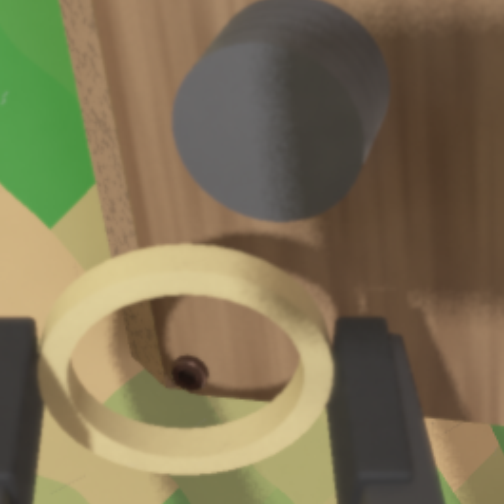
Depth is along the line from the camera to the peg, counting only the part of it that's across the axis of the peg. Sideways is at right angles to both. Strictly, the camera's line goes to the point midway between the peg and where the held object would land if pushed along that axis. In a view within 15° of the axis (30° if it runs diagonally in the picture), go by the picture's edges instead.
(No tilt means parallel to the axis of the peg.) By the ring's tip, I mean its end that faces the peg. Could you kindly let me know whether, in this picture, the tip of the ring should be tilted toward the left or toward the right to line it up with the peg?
The tip should be tilted toward the right.
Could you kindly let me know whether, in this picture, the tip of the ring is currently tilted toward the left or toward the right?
The tip is tilted toward the left.
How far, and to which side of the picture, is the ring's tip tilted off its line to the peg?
20° to the left
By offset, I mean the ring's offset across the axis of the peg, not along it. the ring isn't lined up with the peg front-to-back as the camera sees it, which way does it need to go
forward, toward the camera
